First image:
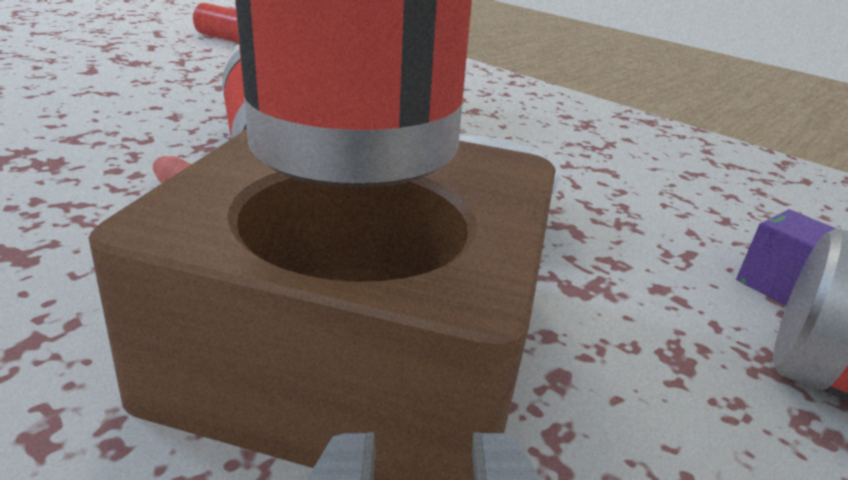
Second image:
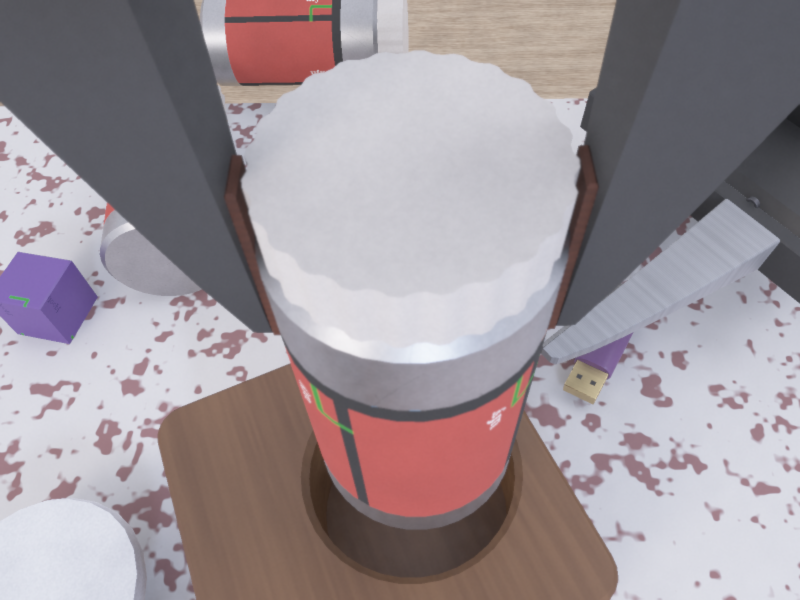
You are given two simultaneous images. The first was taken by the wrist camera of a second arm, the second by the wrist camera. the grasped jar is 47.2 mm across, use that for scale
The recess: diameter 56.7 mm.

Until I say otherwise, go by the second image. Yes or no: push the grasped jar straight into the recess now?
Yes. It's lined up and straight, so push it straight in.
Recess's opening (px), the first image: [355, 212]
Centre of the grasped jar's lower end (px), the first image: [355, 146]
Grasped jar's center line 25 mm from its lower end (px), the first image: [355, 34]
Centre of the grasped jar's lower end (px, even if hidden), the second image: [416, 436]
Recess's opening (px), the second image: [410, 467]
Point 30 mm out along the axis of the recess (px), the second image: [405, 420]
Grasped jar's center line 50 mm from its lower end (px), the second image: [414, 337]
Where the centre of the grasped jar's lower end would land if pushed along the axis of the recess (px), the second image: [418, 464]
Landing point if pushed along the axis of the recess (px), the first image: [352, 216]

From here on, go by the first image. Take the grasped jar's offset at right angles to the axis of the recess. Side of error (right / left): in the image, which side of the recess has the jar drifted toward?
Left

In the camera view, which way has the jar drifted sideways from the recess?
To the left
